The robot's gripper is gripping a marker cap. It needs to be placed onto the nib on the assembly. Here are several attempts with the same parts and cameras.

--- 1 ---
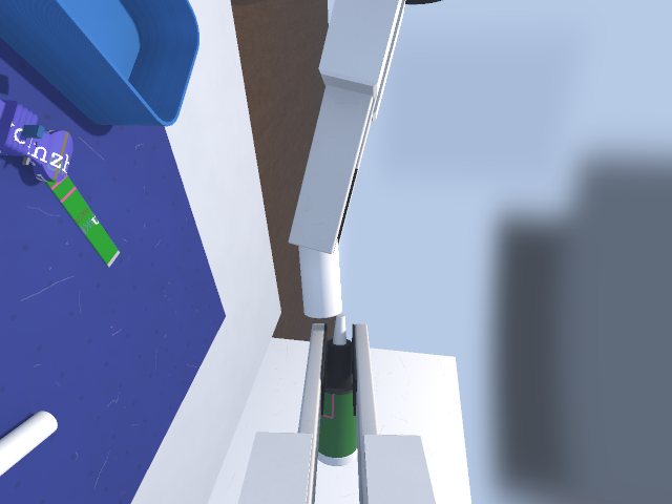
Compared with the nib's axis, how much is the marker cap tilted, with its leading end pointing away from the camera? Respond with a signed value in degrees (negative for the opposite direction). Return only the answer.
3
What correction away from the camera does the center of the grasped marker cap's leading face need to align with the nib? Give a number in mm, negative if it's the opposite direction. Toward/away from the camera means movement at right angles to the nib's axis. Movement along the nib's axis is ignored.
-1.2

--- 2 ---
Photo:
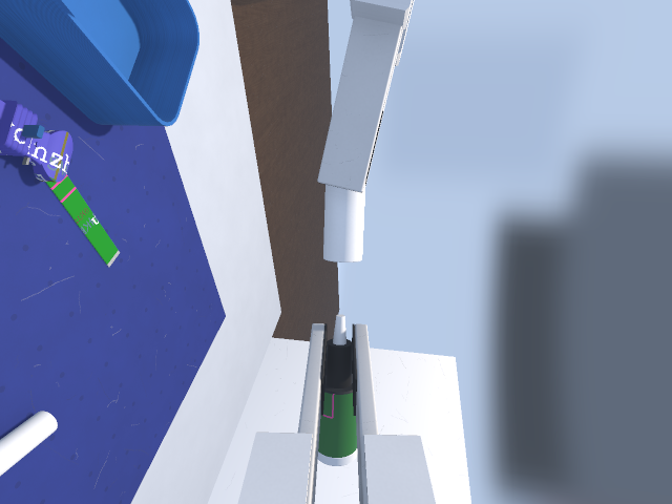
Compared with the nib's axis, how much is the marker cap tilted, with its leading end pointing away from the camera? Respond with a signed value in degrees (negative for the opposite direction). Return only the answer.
0
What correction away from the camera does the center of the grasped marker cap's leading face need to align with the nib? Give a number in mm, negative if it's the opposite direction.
0.0

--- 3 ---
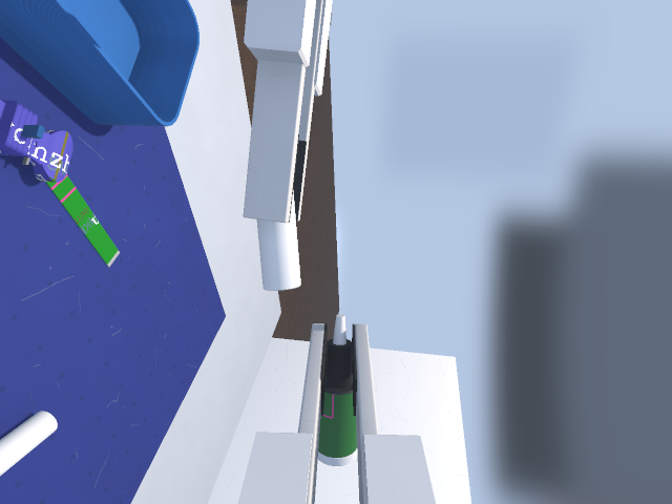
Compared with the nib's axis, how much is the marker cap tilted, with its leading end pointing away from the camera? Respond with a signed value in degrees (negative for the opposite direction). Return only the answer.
-2
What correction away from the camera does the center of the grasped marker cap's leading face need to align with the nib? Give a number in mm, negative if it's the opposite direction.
-4.8

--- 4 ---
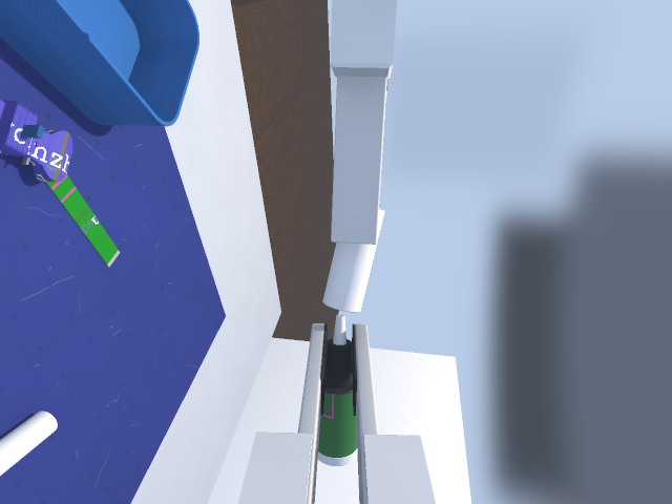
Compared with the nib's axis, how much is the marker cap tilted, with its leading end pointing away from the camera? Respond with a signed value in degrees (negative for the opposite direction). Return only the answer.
-3
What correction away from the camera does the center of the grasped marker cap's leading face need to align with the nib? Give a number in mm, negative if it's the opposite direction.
2.5

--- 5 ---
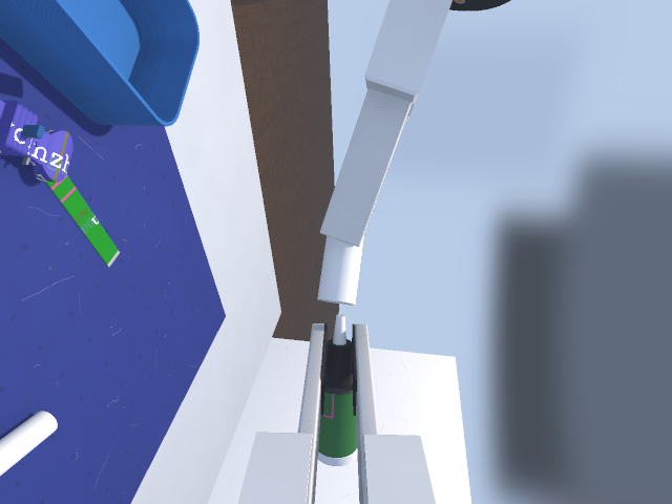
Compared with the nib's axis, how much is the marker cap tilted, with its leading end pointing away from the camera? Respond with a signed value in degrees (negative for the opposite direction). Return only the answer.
-18
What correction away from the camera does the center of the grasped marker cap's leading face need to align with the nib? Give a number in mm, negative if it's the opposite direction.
-1.4

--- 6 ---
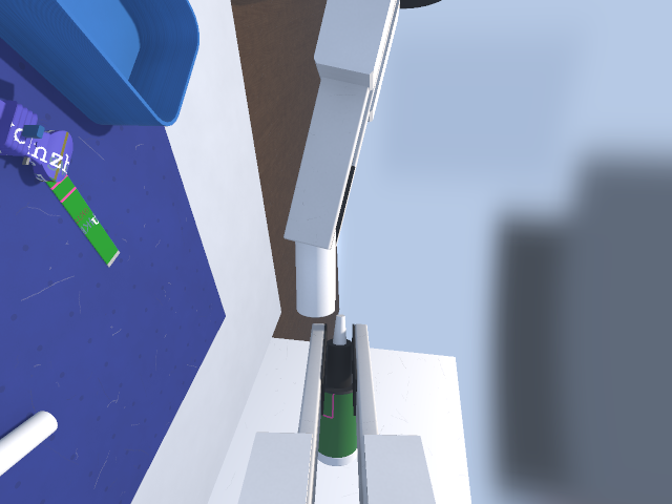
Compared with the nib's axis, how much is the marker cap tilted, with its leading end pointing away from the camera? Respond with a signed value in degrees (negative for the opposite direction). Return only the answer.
9
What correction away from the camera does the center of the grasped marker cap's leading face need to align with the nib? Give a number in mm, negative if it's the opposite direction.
-0.4

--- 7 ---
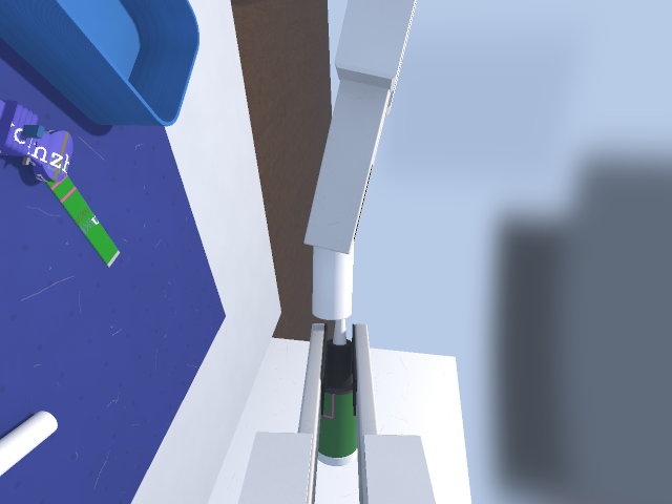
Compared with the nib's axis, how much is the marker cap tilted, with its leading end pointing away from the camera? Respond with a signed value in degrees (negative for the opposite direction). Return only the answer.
5
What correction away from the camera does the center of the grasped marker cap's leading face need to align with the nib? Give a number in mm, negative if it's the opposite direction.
2.2

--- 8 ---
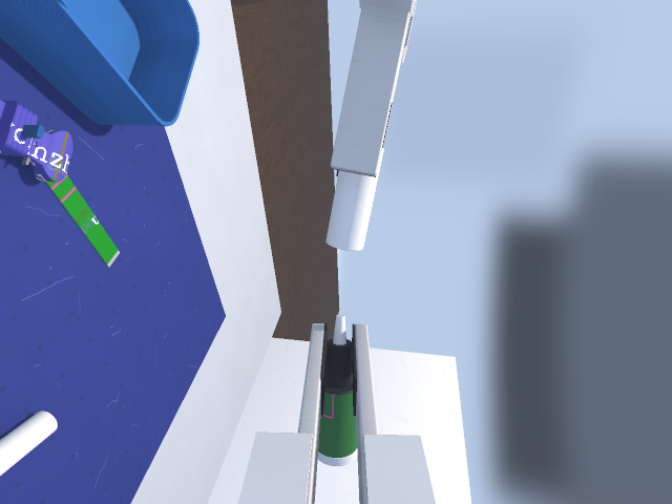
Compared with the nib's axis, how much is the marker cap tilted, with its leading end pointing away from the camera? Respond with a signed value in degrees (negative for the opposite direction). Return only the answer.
8
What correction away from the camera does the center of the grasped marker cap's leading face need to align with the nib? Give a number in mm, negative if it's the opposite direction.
-5.1
